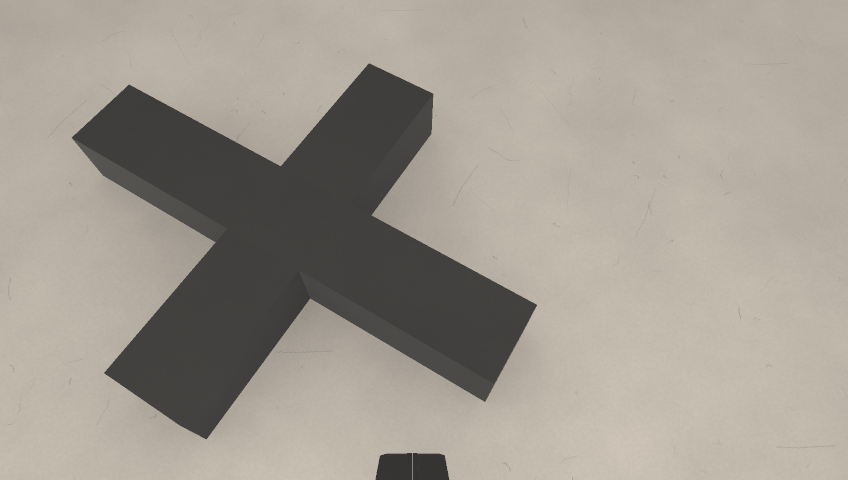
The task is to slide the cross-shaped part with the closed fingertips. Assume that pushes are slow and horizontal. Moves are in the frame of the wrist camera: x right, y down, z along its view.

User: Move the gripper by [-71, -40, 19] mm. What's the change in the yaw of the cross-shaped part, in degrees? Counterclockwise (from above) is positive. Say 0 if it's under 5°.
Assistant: -24
